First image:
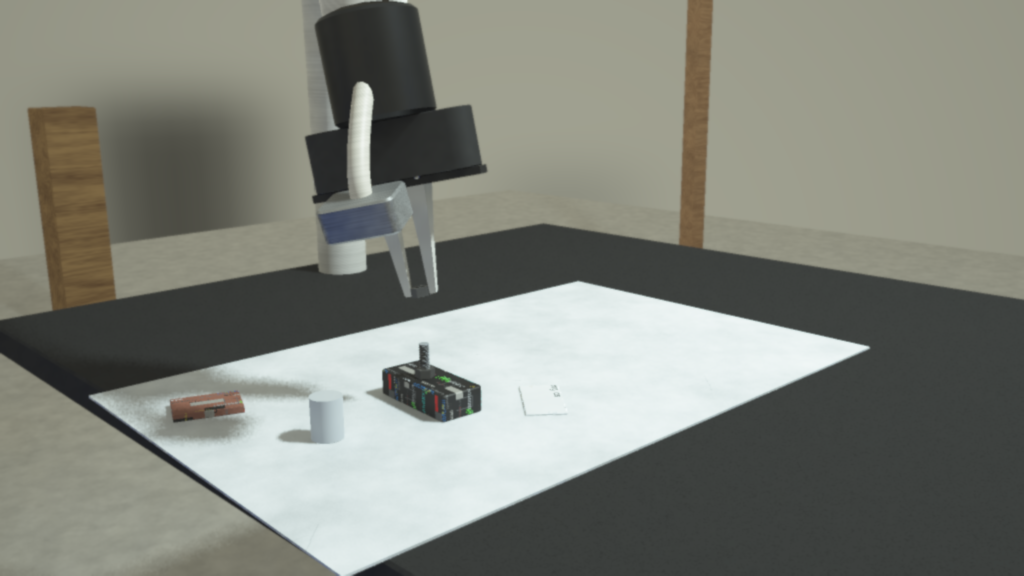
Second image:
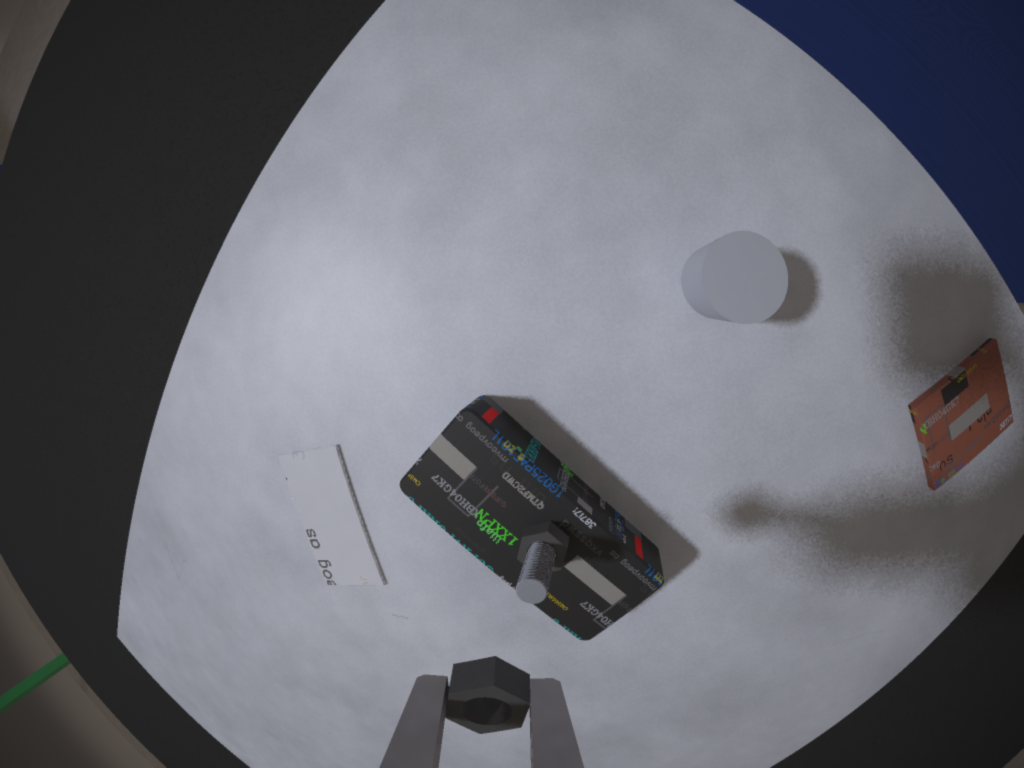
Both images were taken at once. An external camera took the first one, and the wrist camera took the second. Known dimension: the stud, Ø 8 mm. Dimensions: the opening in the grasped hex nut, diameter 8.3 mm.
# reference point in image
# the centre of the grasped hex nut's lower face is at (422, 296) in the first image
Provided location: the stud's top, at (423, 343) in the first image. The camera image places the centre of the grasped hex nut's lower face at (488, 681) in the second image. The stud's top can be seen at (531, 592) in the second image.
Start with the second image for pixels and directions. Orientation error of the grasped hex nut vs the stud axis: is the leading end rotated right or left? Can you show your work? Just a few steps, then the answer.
Leading end at (488, 681)
10 mm back along its center line: (485, 727)
If it were straight, that would be at (473, 723)
The difference has a component of 12.7 px right
At about 6.48 px/mm, that's 12.7 / 6.48 = 2.0 mm
Its tail end leans asin(2.0 / 10) = 12° that way, so its leading end points left
Answer: left
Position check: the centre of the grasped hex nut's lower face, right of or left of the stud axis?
left
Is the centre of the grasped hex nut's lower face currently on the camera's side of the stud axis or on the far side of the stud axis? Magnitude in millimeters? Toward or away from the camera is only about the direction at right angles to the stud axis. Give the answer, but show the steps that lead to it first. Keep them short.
The second image: leading end at (488, 681), stud at (531, 592)
The first image: leading end at (422, 296), stud at (423, 343)
Let g be the gap along the axis, d the offset away from the second image's camera, and s the offset to the right in the second image
s ≈ -2.8 mm
In the second image it looks 17.5 mm out along the axis: 0.6 g + 0.8 d + 0.02 s = 17.5
In the first image it looks 33.6 mm out along the axis: 0.96 g + 0.26 d + 0.13 s = 33.6
Solving: g = 36.9 mm, d = -5.8 mm
Answer: camera's side, 5.8 mm
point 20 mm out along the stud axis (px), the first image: (423, 316)
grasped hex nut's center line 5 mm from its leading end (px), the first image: (420, 289)
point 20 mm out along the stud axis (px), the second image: (515, 645)
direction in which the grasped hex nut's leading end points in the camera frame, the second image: [0.01, -0.24, 0.97]
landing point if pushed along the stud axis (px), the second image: (525, 570)
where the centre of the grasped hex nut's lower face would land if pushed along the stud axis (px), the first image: (423, 345)
